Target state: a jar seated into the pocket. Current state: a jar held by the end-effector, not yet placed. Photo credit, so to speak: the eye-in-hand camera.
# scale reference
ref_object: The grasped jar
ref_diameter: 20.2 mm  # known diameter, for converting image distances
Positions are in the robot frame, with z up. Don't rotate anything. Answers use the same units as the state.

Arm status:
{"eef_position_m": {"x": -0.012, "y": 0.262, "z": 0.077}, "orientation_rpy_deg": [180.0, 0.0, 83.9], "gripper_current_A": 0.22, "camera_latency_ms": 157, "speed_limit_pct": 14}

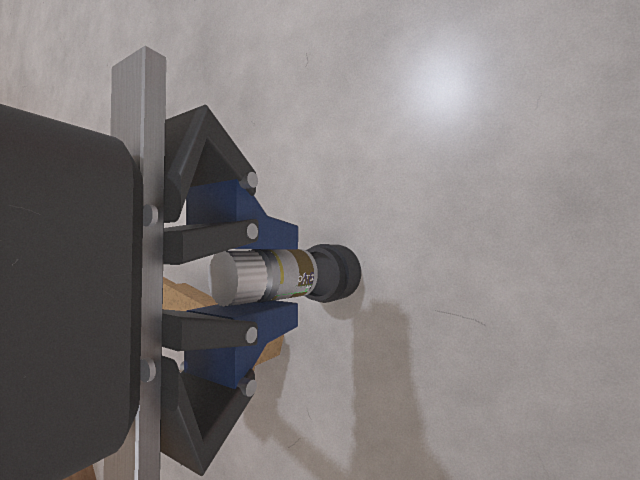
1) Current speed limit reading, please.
14%

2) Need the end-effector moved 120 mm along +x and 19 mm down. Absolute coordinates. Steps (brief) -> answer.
Now at {"x": -0.012, "y": 0.262, "z": 0.077}
Move by {"x": 0.120, "y": 0.000, "z": -0.019}
x: -0.012 + 0.120 = 0.108
y: 0.262 + 0.000 = 0.262
z: 0.077 - 0.019 = 0.058
=> {"x": 0.108, "y": 0.262, "z": 0.058}
